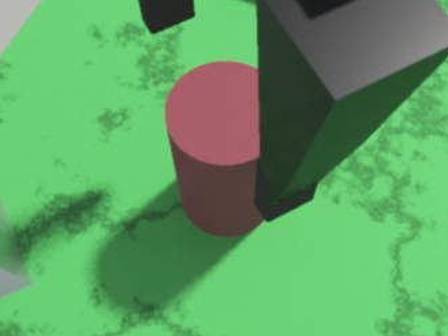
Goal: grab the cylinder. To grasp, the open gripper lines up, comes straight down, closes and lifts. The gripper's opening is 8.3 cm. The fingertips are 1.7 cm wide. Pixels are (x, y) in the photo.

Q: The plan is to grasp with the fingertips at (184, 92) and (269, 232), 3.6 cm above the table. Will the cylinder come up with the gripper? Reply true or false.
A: true
